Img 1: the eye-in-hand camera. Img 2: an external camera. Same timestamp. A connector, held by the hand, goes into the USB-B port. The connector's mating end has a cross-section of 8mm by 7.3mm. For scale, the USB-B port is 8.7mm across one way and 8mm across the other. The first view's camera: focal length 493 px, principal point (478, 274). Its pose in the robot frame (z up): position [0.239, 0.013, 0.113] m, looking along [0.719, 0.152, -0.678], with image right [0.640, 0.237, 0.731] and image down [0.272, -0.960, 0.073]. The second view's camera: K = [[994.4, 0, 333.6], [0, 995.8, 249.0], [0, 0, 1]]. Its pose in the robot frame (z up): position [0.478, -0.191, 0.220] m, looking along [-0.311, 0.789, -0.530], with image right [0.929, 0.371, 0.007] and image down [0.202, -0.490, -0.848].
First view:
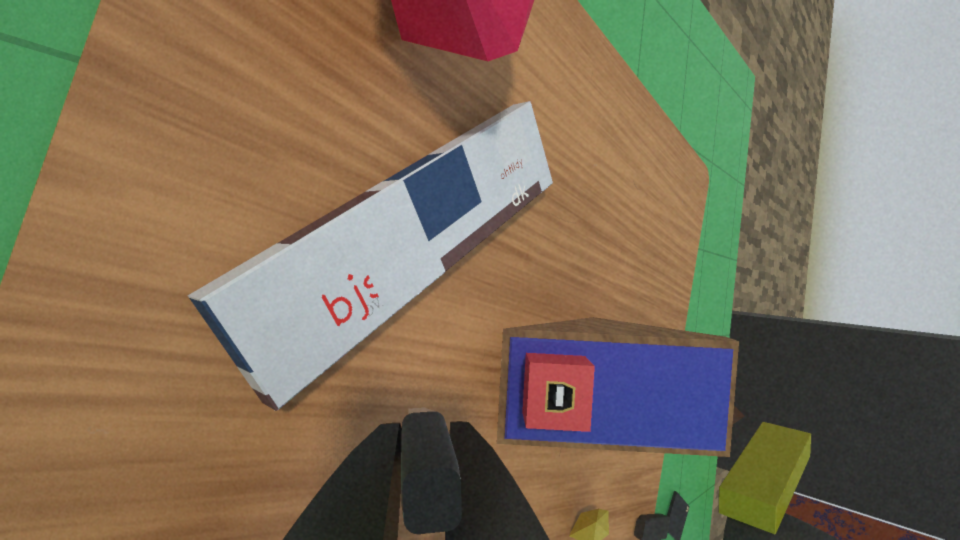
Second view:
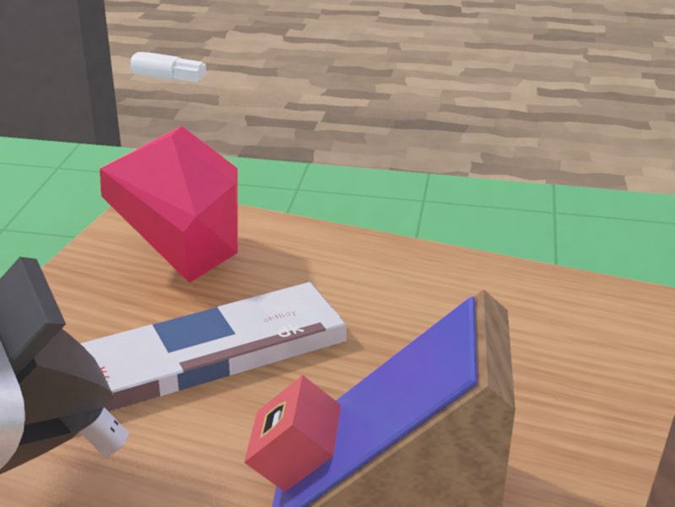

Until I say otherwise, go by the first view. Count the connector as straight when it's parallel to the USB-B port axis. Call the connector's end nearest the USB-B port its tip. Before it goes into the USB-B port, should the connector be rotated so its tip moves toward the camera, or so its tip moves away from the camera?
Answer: It should be rotated so its tip moves toward the camera.
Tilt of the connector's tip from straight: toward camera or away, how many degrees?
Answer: Away, 4°
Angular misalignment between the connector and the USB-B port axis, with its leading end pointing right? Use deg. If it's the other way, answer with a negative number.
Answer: -10
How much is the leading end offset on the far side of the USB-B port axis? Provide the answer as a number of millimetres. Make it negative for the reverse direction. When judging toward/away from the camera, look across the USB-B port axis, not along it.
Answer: -4
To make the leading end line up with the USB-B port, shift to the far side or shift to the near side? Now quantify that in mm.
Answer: Far side, 4 mm
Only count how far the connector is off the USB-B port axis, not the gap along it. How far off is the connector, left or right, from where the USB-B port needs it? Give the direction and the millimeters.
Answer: 42 mm left
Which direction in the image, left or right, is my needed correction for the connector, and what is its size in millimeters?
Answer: Right, 42 mm
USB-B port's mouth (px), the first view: (560, 397)
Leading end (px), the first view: (422, 422)
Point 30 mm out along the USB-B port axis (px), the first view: (577, 430)
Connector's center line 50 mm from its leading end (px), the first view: (432, 498)
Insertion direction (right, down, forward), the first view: [0.01, -0.05, 1.00]
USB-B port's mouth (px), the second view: (273, 417)
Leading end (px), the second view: (118, 444)
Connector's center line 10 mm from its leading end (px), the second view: (95, 421)
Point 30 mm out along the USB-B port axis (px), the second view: (193, 357)
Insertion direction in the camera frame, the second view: [0.73, 0.61, 0.29]
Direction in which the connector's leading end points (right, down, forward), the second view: [0.61, 0.74, 0.29]
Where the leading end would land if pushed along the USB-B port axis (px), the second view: (184, 491)
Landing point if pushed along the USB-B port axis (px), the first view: (432, 394)
